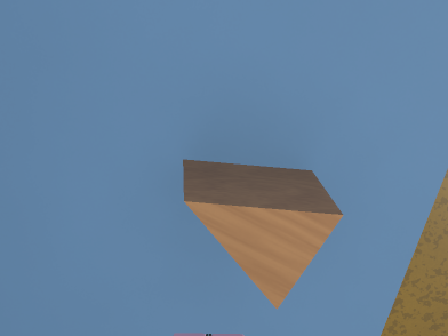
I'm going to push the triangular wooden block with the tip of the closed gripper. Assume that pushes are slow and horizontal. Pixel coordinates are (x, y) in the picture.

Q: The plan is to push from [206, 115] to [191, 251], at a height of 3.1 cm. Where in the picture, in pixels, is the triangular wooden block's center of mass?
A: [259, 216]

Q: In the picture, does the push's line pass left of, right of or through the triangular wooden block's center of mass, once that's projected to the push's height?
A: Left of it

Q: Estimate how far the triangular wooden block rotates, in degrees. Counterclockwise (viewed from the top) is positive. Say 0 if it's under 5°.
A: 59
